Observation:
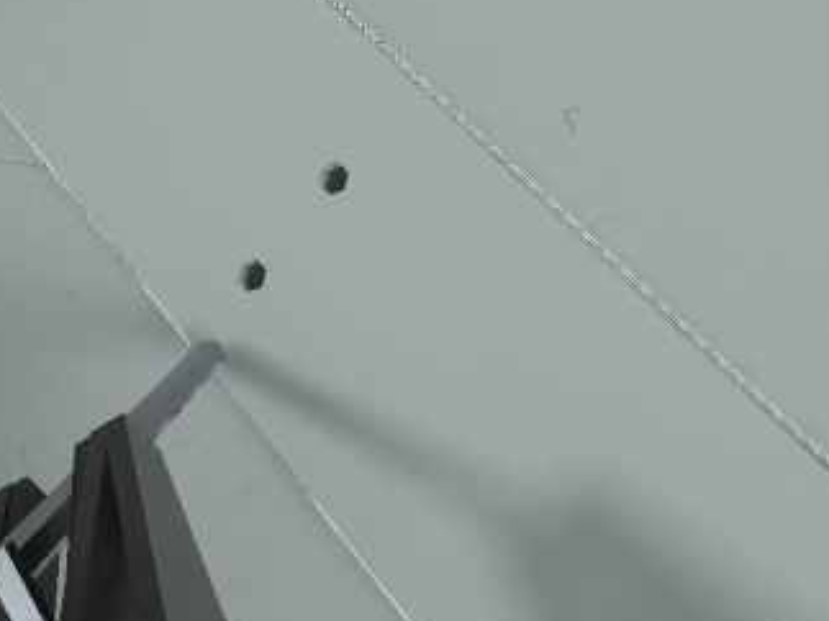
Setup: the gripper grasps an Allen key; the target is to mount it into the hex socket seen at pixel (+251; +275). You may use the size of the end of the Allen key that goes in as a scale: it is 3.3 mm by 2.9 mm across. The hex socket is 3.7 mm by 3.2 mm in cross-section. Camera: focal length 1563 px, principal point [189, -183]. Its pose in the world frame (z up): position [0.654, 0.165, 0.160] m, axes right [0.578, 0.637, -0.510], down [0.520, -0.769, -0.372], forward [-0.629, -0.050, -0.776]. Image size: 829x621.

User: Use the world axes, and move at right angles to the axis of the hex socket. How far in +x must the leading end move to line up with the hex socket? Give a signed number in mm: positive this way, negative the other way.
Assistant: -3.2

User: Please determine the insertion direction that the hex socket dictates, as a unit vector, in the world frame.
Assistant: [0.00, 0.00, -1.00]

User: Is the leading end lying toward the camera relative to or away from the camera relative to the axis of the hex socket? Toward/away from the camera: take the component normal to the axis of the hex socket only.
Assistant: away

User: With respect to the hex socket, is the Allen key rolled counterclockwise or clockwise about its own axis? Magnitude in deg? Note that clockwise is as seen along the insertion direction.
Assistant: clockwise, 17 deg

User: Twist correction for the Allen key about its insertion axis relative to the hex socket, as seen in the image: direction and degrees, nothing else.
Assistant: counterclockwise 17°
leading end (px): [211, 352]
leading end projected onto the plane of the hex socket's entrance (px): [220, 354]

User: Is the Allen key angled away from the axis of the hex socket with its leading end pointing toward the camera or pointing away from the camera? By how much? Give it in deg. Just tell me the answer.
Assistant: away, 22 deg

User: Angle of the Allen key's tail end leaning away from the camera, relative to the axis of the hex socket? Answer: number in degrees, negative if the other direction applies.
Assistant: -22
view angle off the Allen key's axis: 16 deg
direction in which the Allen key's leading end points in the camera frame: [0.20, 0.13, 0.97]
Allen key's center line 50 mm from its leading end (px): [86, 487]

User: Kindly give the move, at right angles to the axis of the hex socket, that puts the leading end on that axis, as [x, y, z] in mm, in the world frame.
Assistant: [-3.2, 8.4, 0.0]
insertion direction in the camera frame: [0.51, 0.37, 0.78]
